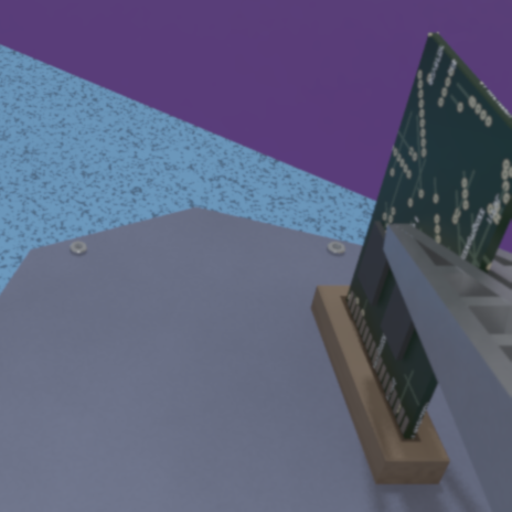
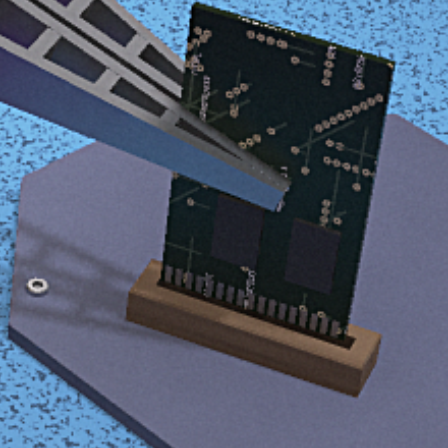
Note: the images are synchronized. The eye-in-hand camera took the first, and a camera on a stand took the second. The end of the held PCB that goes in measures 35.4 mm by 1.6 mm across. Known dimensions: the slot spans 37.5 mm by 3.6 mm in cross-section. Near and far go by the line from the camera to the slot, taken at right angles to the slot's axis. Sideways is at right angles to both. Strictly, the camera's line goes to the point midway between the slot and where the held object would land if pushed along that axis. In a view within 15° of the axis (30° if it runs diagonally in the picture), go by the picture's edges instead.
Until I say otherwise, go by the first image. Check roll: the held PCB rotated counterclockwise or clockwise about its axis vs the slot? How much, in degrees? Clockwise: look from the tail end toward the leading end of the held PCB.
0°
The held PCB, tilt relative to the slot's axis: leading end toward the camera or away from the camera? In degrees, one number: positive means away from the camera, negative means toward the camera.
0
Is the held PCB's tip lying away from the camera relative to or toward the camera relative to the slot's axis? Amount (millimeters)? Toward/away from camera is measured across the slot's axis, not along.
Toward, 0.7 mm
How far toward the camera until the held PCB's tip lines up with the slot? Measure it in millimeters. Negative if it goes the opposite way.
-0.7
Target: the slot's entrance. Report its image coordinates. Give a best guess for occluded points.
(376, 361)
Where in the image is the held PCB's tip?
(376, 363)
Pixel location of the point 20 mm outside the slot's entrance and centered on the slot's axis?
(406, 282)
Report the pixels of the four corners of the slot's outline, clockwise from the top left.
(339, 295), (357, 295), (421, 441), (400, 441)
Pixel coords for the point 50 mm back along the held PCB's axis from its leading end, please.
(460, 135)
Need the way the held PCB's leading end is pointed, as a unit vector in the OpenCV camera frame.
[0.00, 0.78, 0.63]
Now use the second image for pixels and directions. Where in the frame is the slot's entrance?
(255, 311)
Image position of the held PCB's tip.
(252, 308)
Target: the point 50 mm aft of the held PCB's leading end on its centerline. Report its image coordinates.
(286, 76)
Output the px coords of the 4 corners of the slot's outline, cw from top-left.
(162, 274), (356, 338), (349, 349), (155, 285)
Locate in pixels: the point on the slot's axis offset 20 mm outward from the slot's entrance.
(268, 223)
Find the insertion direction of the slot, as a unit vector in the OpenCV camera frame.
[-0.10, 0.78, 0.62]
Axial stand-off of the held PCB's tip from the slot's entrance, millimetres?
0.2 mm
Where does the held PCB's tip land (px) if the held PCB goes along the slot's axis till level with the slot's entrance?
(252, 309)
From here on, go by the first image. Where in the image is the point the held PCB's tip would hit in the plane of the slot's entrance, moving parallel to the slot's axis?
(376, 364)
